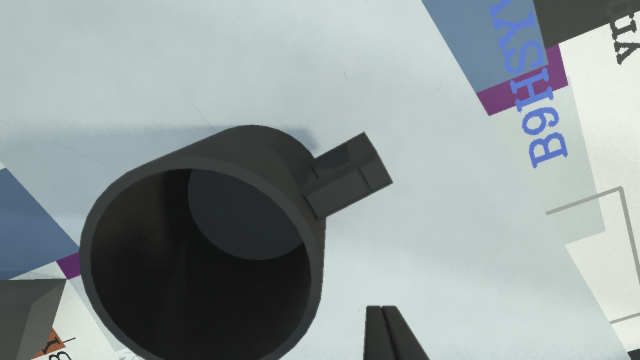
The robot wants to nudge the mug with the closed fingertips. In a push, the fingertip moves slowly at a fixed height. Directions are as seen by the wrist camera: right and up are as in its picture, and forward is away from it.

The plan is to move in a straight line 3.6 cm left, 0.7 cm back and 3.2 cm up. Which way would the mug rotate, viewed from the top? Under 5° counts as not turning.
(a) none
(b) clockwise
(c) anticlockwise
c

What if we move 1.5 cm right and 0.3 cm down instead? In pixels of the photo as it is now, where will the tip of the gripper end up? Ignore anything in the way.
(425, 321)

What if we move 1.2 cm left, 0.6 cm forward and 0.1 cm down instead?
(342, 308)

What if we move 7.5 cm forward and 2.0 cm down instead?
(357, 298)
